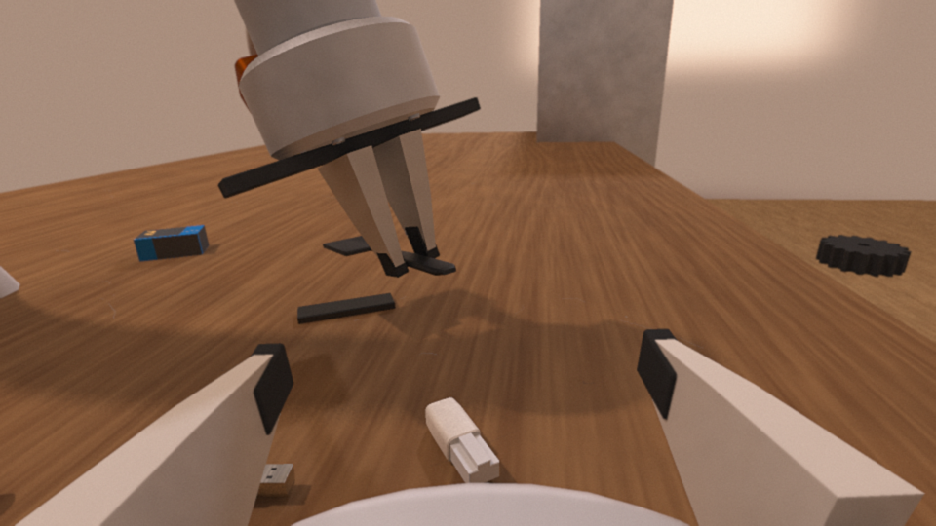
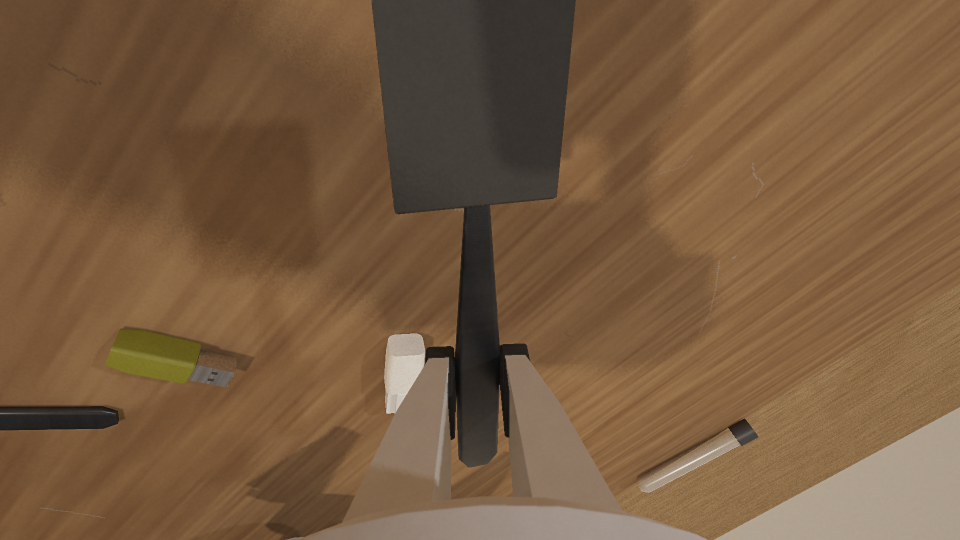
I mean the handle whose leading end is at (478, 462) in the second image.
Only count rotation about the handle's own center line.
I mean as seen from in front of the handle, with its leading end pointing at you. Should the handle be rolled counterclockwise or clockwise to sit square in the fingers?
Counterclockwise

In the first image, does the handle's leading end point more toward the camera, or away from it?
Toward

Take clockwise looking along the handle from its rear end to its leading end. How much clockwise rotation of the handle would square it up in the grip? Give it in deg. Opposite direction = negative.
12
